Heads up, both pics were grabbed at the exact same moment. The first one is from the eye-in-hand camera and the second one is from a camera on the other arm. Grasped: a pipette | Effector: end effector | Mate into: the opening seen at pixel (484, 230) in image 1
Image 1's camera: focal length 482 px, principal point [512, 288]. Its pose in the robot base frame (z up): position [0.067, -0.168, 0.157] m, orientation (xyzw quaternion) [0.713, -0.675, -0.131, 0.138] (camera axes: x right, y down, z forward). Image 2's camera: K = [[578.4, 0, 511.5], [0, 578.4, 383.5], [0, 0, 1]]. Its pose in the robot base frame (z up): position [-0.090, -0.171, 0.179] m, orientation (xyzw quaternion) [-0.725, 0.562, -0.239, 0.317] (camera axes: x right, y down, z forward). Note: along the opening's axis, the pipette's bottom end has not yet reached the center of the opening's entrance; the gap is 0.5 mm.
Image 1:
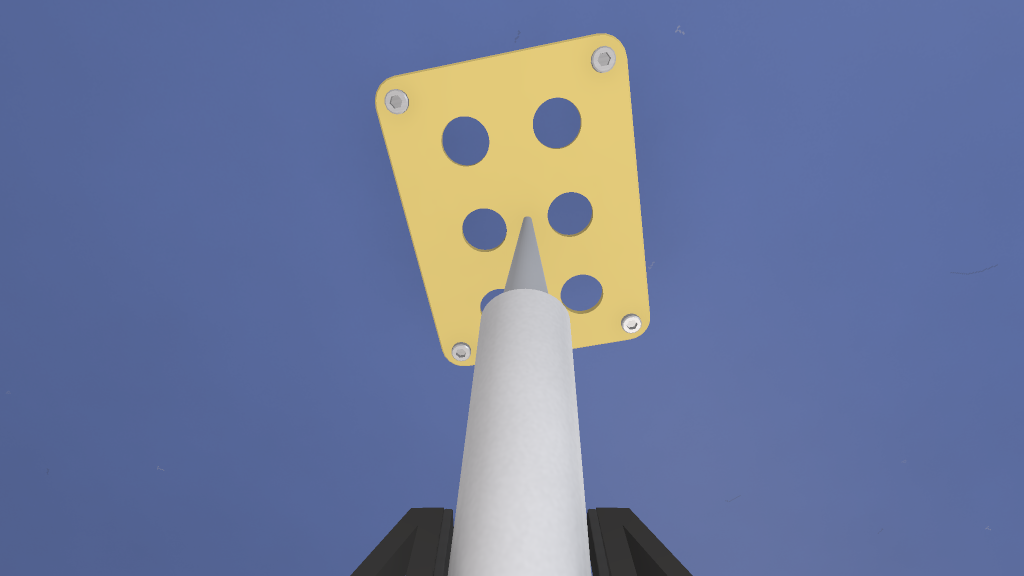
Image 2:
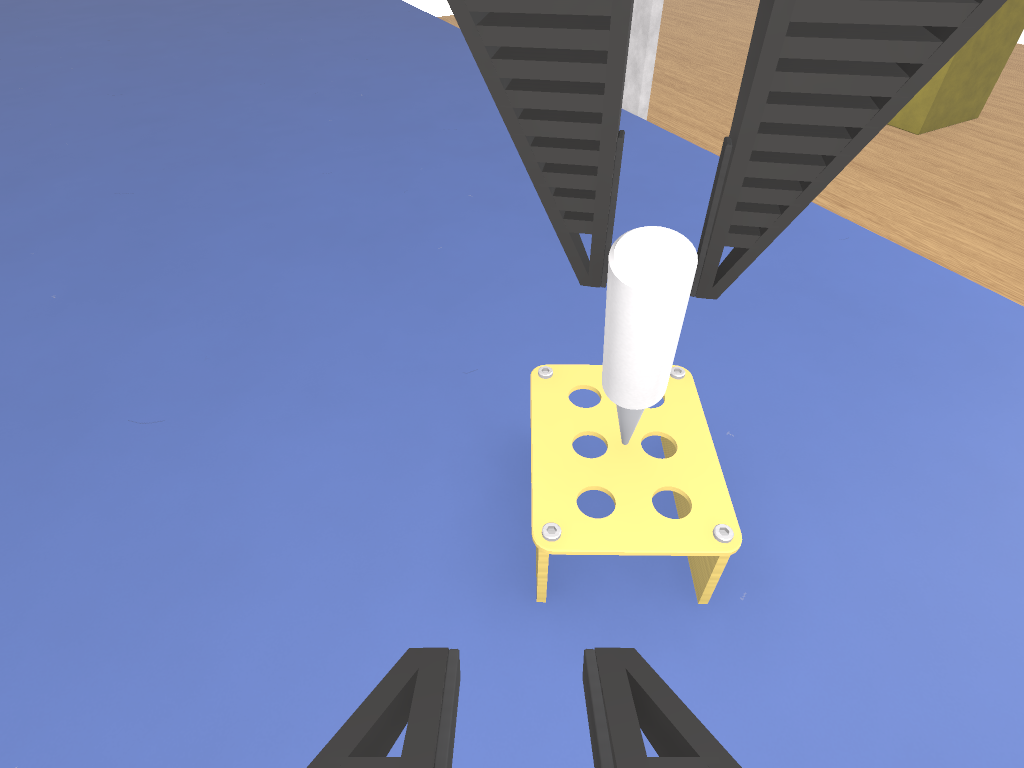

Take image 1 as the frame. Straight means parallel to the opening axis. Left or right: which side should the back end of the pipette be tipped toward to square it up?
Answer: Right
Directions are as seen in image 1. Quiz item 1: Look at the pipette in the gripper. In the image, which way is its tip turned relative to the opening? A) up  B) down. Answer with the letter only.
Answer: A
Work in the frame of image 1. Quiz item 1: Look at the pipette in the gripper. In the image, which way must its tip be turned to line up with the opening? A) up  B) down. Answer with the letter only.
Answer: B
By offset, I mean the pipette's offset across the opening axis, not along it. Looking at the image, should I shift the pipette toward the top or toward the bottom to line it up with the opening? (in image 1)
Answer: Shift it toward the bottom of the image.
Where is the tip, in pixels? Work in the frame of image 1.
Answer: [527, 220]
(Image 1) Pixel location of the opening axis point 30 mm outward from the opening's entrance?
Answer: [476, 270]
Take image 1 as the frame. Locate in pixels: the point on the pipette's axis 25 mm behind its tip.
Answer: [526, 281]
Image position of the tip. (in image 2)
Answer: [625, 441]
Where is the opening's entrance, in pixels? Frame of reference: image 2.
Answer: [589, 444]
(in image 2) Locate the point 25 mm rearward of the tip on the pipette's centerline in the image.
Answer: [630, 404]
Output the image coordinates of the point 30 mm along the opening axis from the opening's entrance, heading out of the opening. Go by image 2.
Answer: [598, 375]
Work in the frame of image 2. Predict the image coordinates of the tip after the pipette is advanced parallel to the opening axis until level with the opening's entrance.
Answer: [624, 442]
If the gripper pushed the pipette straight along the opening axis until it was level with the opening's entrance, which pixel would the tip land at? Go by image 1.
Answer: [527, 219]
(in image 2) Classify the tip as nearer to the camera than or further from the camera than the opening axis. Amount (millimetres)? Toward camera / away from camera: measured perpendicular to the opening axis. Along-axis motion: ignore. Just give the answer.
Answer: 3.2 mm further
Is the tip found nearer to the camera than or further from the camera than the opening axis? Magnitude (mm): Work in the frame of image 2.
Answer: 3.2 mm further
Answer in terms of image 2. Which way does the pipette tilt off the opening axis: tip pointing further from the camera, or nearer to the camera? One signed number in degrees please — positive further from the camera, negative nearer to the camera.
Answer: 17
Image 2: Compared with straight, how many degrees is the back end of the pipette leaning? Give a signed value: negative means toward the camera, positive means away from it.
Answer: -17°
